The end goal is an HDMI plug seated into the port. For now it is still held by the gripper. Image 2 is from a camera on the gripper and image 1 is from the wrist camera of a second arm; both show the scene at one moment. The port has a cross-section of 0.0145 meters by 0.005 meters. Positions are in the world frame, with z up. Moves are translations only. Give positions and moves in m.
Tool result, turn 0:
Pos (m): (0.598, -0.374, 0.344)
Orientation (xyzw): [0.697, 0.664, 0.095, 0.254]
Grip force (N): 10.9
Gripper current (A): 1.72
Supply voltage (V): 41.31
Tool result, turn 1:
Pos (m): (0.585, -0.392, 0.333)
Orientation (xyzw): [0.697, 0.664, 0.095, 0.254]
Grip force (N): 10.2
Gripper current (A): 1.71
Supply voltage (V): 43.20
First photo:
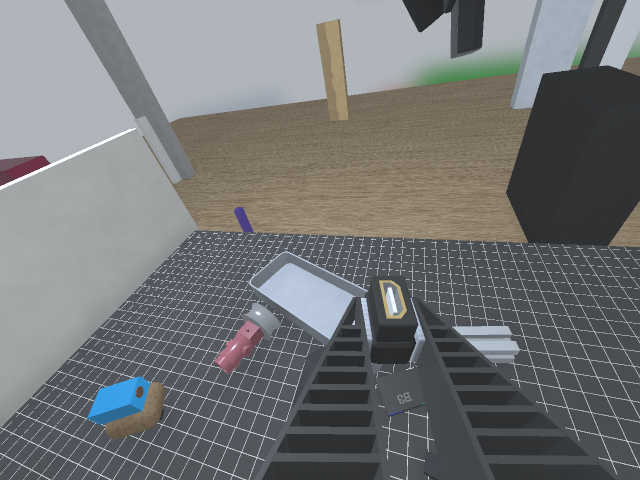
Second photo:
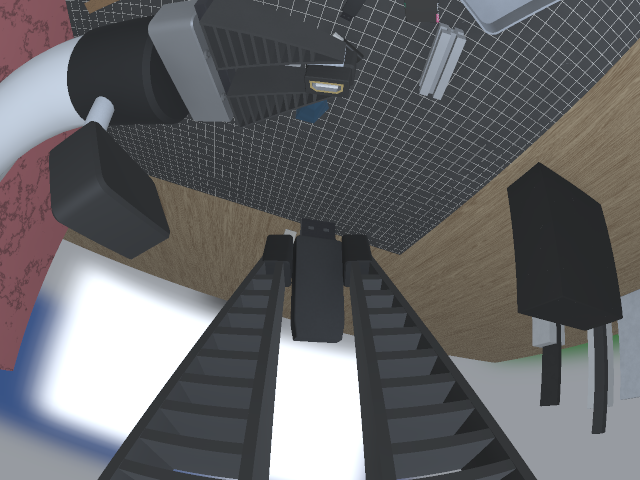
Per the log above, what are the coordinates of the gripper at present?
(0.585, -0.392, 0.333)
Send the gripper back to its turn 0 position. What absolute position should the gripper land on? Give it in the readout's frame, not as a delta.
(0.598, -0.374, 0.344)
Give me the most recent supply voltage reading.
43.20 V
